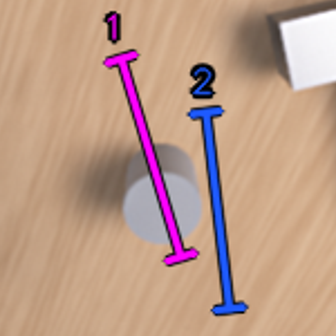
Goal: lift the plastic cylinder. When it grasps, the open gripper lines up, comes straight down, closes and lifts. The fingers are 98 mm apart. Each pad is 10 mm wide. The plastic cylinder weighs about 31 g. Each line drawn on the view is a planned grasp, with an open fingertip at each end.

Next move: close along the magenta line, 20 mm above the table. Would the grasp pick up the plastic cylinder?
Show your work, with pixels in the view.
Open fingertips: (121, 58) and (180, 256)
Way in: clear.
The fingers overlap it by 20 mm from their tips.
Width at the pads: 33 mm
Once gripped, the pads press on it head-on.
Weight: about 31 g
Center of mass: (162, 191), 0 mm horizontally from the middle of where it's gripped
The pads can hold that.
Answer: Yes
